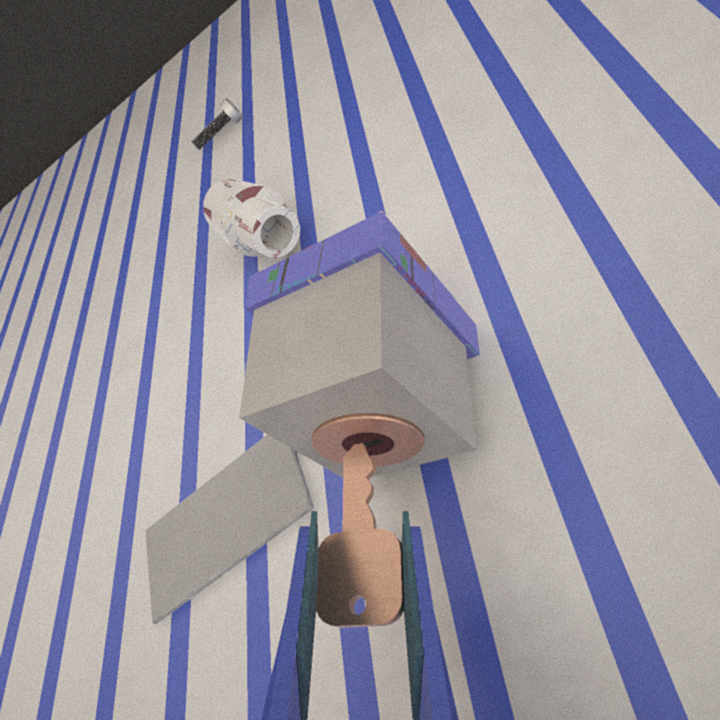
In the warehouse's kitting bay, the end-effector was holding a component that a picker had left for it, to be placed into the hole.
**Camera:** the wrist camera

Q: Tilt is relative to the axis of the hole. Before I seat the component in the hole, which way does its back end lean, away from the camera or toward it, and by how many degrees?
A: Away from the camera, by 3 degrees.
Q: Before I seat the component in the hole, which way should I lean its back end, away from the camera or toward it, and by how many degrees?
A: Toward the camera, by 3 degrees.
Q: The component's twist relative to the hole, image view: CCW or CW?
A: CW
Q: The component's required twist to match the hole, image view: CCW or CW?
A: CCW
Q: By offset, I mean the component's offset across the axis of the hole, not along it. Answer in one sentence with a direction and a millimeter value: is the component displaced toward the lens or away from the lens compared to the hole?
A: It is displaced 4 mm toward the lens.
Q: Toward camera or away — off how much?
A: 4 mm toward the camera.
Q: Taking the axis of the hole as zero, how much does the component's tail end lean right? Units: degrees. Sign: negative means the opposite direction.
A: 1
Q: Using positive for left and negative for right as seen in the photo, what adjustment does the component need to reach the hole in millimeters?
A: -2 mm
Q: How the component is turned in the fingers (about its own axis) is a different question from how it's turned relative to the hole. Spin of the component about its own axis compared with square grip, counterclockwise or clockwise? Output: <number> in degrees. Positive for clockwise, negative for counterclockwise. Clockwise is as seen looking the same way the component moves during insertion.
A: -19
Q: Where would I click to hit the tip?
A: [360, 445]
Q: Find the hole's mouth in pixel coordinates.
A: [367, 444]
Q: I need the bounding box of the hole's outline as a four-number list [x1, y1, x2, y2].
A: [351, 438, 384, 450]
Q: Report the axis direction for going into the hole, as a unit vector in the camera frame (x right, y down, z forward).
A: [0.01, -0.83, 0.56]
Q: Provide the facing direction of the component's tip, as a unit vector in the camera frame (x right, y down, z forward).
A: [0.00, -0.86, 0.51]
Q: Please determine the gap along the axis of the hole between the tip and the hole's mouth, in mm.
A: 2 mm
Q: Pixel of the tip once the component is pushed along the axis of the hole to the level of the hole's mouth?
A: [360, 438]
